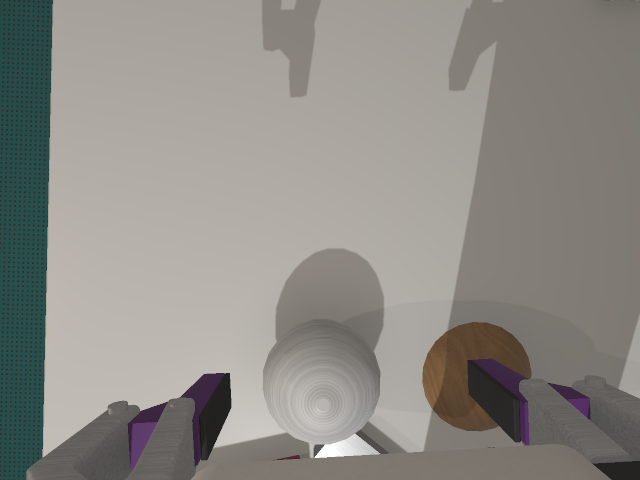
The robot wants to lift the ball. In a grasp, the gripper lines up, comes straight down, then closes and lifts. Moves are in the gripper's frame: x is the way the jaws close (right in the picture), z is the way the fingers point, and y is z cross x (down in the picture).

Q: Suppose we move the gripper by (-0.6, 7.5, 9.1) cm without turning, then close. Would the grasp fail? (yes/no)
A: yes
